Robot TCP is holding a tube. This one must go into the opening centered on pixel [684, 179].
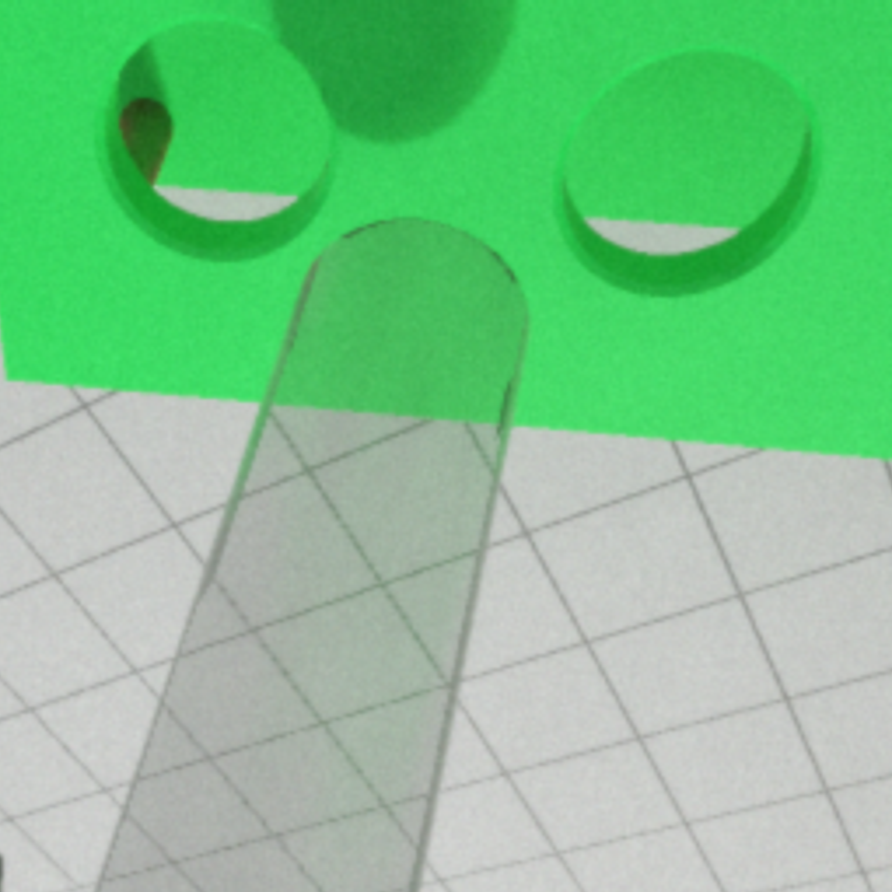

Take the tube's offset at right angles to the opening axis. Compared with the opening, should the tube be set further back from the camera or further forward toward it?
Further forward
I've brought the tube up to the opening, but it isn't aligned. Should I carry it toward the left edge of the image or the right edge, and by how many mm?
The right edge, 16.8 mm
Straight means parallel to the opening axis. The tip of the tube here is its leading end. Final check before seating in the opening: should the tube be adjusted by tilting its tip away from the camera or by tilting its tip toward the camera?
It should be adjusted by tilting its tip 4° away from the camera.
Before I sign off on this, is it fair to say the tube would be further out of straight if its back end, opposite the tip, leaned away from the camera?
Yes
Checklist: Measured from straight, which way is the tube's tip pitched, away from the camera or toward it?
The tip is pitched 4° toward the camera.
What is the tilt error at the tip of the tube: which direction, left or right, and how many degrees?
Right, 5°
